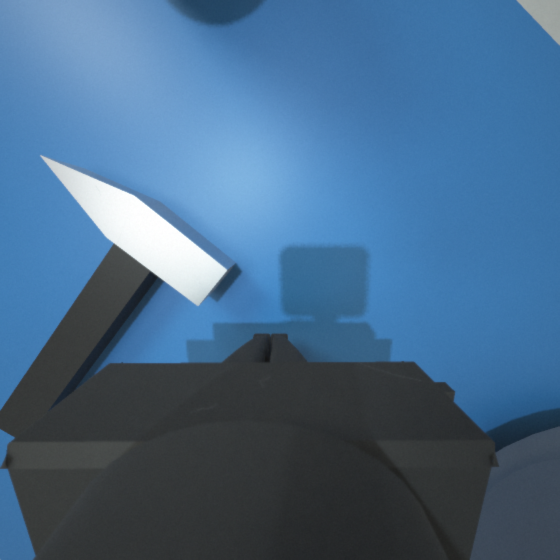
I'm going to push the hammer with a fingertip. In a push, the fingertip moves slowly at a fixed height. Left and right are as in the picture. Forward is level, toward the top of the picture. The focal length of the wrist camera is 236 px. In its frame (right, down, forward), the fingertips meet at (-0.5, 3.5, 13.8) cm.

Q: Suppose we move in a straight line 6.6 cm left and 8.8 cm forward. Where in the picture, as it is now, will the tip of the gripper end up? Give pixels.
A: (138, 179)

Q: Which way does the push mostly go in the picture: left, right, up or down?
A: up

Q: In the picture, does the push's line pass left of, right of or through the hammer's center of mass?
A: Right of it

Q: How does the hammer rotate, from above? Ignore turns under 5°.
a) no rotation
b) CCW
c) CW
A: b
